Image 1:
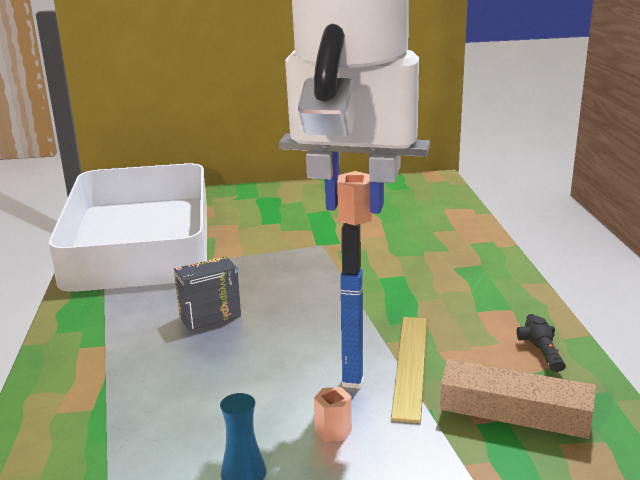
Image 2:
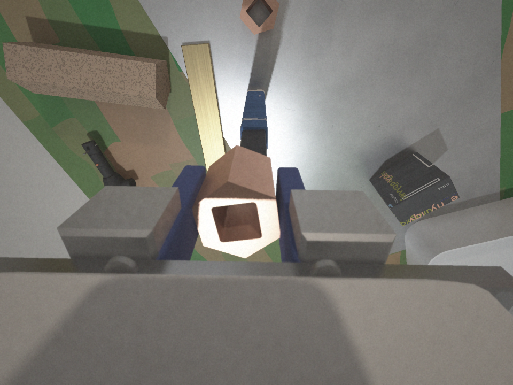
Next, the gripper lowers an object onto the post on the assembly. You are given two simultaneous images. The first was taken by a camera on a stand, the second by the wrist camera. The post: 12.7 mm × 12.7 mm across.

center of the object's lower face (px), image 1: (355, 217)
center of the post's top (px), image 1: (351, 223)
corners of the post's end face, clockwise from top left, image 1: (345, 220), (359, 221), (356, 226), (342, 226)
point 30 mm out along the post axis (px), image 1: (350, 185)
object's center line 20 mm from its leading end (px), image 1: (354, 192)
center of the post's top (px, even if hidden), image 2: (252, 174)
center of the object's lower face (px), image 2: (242, 177)
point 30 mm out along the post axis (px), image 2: (250, 218)
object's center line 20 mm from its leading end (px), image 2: (239, 203)
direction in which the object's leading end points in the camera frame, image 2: [0.01, -0.49, 0.87]
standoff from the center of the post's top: 0.006 m
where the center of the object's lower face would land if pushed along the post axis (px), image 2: (243, 170)
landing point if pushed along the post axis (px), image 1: (355, 225)

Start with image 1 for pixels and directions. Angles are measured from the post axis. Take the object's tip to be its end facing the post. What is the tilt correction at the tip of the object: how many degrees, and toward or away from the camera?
4° toward the camera

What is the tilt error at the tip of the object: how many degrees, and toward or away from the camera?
4° away from the camera

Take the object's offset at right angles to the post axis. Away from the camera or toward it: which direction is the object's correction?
Away from the camera.

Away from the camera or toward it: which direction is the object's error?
Toward the camera.

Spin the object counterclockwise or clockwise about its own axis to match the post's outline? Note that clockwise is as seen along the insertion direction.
clockwise

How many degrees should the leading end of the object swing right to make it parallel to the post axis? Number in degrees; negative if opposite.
-1

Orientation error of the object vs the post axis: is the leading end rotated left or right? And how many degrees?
right, 1°
